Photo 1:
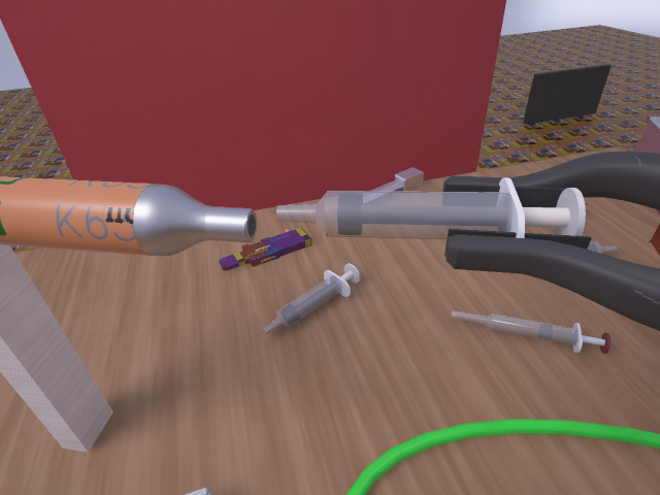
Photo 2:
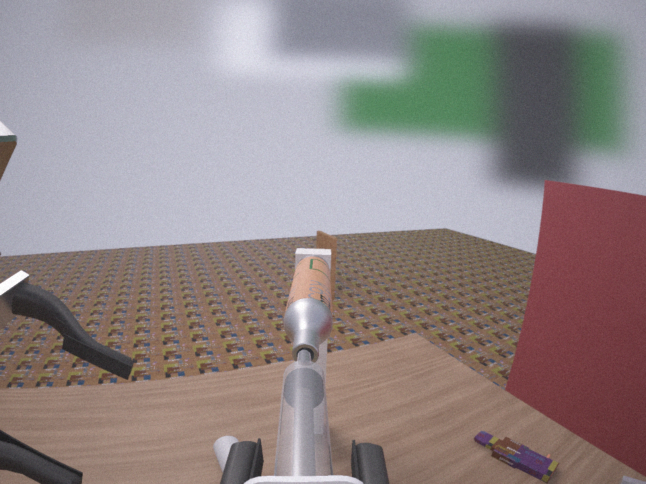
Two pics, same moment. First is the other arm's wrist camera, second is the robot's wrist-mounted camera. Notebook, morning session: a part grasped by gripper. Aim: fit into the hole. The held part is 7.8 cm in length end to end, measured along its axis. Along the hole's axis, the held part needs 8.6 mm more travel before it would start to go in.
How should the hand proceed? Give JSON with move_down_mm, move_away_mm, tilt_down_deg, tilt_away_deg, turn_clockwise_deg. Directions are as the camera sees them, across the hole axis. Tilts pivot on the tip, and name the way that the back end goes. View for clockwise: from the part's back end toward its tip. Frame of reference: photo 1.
{"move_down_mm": 4.1, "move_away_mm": 2.8, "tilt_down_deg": 2, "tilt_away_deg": -1, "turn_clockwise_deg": 0}
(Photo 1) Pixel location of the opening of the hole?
[251, 225]
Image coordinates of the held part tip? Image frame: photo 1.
[278, 213]
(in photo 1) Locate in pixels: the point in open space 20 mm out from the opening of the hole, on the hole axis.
[318, 229]
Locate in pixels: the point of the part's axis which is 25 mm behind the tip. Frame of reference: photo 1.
[366, 214]
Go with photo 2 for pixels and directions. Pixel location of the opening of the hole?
[305, 355]
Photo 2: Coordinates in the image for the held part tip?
[304, 355]
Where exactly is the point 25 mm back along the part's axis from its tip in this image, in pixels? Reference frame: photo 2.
[303, 397]
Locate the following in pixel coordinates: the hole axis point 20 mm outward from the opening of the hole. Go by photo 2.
[302, 385]
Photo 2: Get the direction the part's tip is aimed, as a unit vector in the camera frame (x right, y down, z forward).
[-0.04, -0.20, 0.98]
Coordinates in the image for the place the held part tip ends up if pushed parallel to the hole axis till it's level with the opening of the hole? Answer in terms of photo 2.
[305, 343]
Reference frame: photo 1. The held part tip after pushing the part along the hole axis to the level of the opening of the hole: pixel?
[249, 211]
